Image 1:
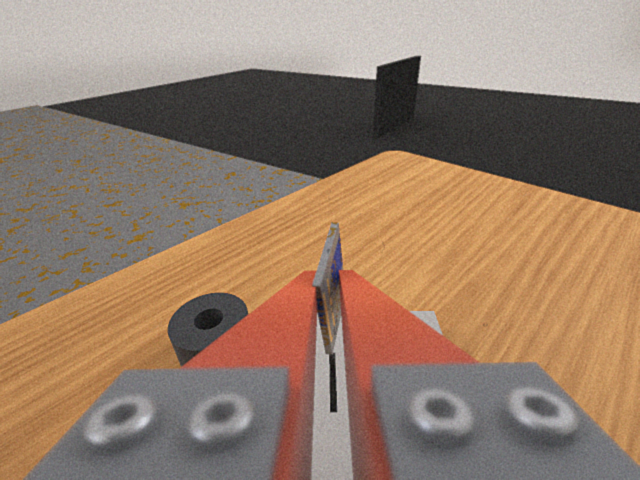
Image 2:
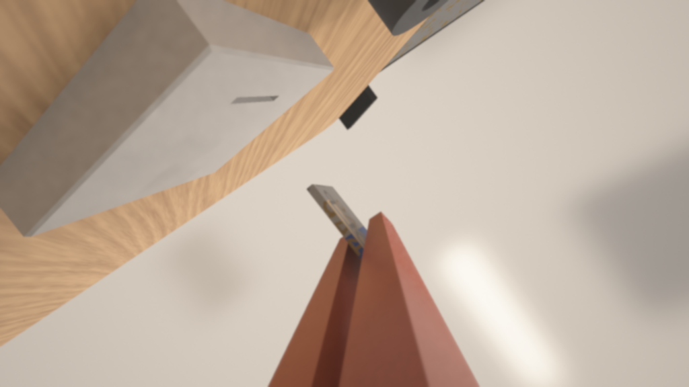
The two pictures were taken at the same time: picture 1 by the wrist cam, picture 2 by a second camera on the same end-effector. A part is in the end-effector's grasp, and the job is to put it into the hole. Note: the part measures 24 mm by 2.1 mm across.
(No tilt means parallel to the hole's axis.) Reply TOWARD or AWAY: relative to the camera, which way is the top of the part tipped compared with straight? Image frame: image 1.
TOWARD

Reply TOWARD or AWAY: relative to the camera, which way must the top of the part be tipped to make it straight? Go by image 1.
AWAY

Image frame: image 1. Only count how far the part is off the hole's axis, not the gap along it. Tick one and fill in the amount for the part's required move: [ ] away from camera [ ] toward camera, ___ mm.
Toward camera, 2 mm

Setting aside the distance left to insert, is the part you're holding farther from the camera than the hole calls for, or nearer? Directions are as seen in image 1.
Farther

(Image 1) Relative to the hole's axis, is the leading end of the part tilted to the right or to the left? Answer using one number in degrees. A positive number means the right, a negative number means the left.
5

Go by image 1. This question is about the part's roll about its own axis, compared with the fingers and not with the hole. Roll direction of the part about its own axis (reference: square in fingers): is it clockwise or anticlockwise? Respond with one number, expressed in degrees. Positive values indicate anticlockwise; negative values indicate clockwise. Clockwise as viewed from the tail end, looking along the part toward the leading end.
-13

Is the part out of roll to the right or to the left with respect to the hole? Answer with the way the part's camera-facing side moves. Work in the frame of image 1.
Left

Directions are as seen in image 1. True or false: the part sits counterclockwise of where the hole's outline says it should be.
False.
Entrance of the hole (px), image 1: [332, 380]
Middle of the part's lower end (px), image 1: [336, 321]
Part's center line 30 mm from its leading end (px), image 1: [327, 256]
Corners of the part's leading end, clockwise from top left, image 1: [339, 292], [345, 293], [332, 355], [325, 354]
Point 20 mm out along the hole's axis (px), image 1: [332, 343]
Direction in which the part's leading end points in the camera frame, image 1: [0.10, 0.74, 0.67]
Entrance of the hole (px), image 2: [257, 99]
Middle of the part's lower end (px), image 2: [320, 187]
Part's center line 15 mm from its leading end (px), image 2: [354, 230]
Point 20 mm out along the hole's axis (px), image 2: [303, 161]
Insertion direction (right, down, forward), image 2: [-0.59, -0.80, -0.05]
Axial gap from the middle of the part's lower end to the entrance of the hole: 28 mm
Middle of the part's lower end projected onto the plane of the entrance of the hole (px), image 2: [257, 102]
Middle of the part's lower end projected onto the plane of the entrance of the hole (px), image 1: [336, 374]
